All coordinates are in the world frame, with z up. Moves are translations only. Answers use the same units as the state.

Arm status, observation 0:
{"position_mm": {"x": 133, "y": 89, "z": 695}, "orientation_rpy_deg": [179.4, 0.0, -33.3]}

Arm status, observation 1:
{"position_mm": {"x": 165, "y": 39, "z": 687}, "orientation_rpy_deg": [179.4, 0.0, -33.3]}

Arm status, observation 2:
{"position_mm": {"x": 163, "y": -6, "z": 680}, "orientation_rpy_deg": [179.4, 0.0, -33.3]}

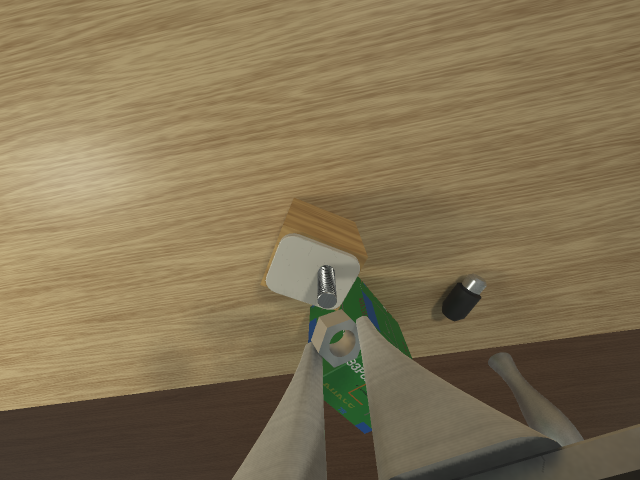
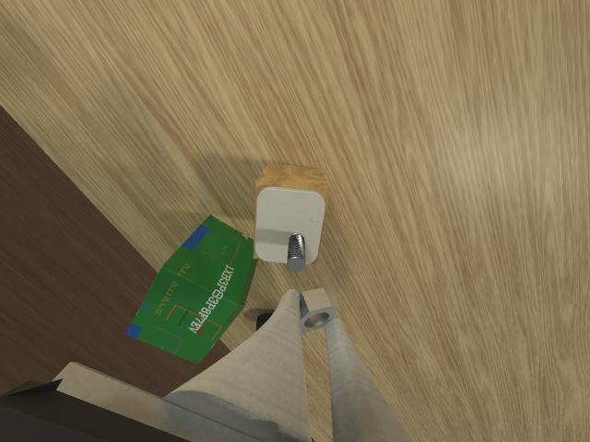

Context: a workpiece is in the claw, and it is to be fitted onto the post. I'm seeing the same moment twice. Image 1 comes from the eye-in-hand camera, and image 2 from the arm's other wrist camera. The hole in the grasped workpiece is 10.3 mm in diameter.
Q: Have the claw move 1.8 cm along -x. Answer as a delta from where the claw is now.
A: {"x": -18, "y": 0, "z": 0}
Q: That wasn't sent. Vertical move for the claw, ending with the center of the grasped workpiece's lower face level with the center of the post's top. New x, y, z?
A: {"x": 163, "y": -6, "z": 655}
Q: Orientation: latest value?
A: [179.4, 0.0, -33.3]
